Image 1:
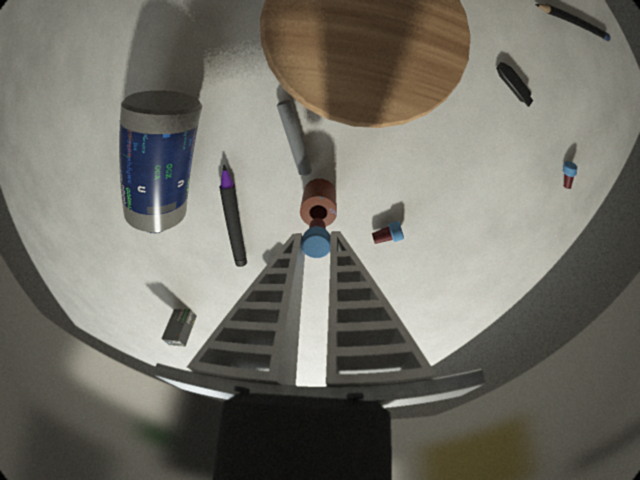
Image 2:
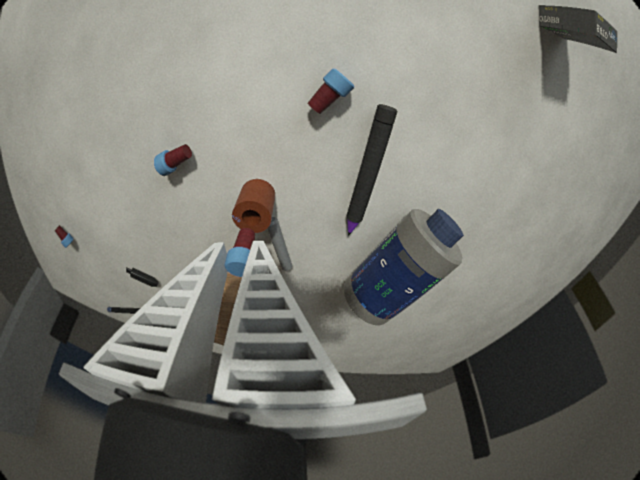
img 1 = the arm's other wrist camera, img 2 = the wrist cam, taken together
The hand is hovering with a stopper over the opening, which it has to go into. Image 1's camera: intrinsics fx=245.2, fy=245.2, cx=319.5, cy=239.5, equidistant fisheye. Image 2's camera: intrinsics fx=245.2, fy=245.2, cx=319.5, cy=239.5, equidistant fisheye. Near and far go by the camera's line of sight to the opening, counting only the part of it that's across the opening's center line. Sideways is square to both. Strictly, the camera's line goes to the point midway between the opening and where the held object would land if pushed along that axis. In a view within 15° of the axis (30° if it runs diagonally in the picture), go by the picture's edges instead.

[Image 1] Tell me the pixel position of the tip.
[317, 225]
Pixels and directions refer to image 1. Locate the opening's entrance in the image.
[318, 212]
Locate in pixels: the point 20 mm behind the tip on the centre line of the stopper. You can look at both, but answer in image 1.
[316, 243]
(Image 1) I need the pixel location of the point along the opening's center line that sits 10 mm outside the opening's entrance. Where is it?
[317, 221]
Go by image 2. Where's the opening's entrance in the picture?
[251, 217]
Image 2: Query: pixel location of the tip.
[247, 233]
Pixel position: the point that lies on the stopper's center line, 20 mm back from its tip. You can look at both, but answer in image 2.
[240, 263]
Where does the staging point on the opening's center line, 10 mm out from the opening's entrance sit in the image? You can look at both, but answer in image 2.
[248, 228]
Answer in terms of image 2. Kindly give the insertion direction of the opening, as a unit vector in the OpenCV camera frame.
[-0.05, -0.67, 0.74]
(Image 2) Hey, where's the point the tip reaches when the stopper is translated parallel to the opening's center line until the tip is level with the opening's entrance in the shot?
[251, 218]
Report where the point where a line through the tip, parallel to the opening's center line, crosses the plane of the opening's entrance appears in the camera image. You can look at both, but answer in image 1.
[318, 212]
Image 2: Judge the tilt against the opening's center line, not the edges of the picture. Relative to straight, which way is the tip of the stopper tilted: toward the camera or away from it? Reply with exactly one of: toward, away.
toward
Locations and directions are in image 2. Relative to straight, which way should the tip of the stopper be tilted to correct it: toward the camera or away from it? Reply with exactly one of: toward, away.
away
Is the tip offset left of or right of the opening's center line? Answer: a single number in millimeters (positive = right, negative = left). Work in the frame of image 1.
0.0
